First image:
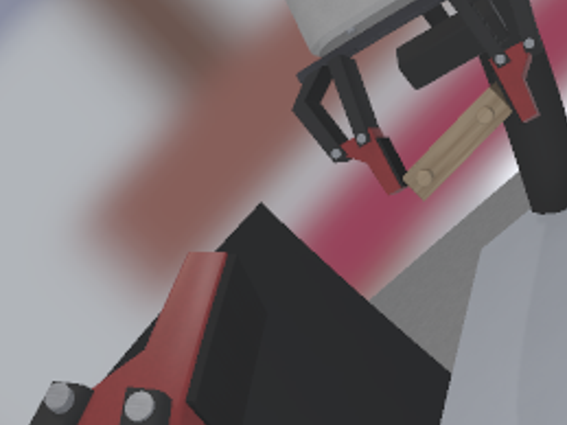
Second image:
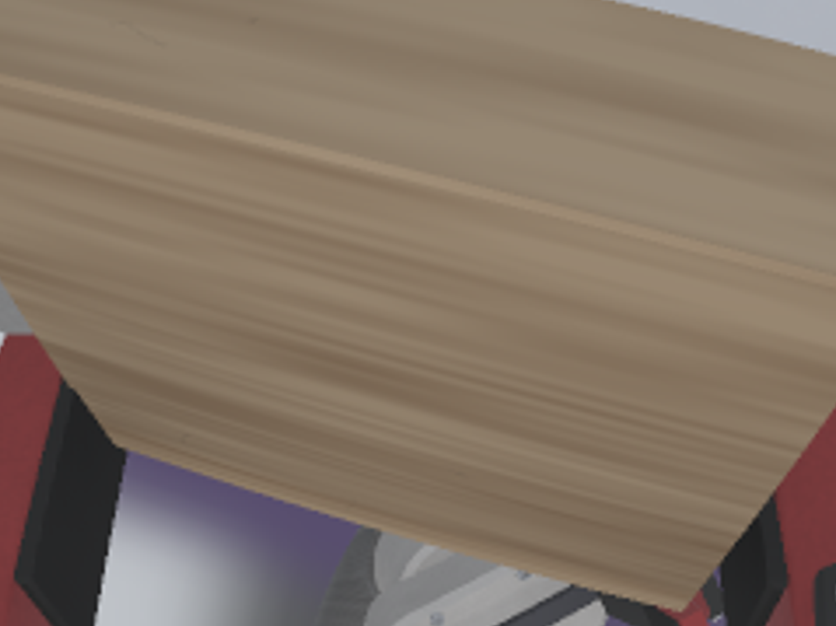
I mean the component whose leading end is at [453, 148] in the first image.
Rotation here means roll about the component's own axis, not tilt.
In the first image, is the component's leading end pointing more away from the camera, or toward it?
Toward

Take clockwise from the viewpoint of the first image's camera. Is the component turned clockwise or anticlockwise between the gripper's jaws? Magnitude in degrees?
17 degrees anticlockwise
